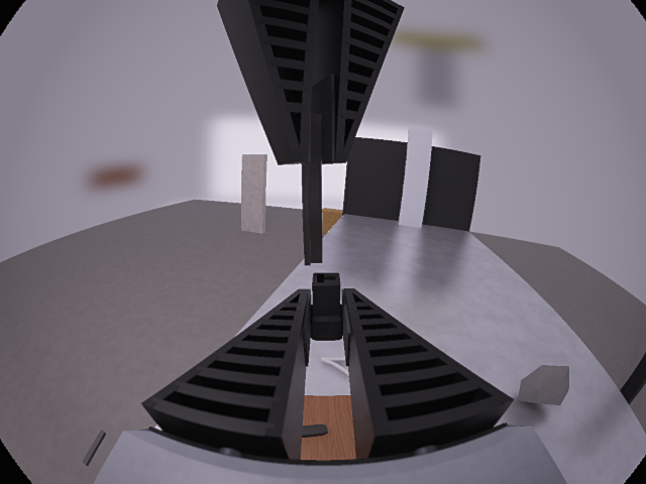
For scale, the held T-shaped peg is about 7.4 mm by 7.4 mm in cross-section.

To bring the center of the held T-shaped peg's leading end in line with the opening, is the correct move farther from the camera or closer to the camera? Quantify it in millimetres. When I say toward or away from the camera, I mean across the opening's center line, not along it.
Closer, 6.0 mm
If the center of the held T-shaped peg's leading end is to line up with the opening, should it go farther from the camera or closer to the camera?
Closer
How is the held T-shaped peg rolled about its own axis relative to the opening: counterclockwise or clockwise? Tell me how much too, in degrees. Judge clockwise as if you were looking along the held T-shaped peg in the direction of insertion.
Hard to tell from this view: somewhere between 17 degrees clockwise and 11 degrees counterclockwise. I'd look again from closer, or from another side.
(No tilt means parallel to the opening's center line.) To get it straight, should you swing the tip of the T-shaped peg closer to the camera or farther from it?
closer
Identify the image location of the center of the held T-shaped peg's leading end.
(314, 261)
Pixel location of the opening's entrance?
(326, 278)
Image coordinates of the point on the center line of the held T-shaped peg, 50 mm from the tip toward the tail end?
(311, 139)
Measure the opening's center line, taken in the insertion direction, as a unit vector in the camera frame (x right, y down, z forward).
[0.01, 0.95, 0.30]
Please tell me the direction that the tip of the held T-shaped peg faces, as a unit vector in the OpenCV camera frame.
[0.00, 0.93, 0.37]
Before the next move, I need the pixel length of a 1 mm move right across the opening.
2.4
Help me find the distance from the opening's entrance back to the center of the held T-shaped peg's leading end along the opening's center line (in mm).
5.0 mm
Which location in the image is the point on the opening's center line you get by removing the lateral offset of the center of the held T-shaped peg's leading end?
(326, 267)
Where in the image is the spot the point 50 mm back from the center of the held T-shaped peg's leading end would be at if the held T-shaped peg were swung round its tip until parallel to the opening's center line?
(311, 140)
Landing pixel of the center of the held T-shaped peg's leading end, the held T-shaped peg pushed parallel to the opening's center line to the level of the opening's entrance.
(314, 272)
